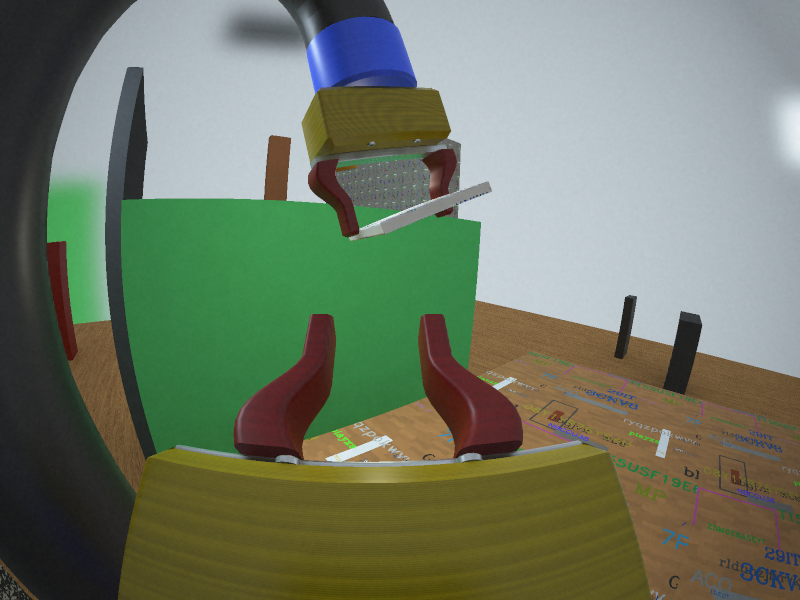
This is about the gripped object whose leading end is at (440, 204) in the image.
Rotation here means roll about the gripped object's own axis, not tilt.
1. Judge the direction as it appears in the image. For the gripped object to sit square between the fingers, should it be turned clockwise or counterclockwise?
Clockwise
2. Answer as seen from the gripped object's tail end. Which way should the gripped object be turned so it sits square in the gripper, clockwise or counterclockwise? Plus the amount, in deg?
10° counterclockwise
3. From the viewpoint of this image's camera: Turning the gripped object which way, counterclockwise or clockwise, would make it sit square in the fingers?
Clockwise
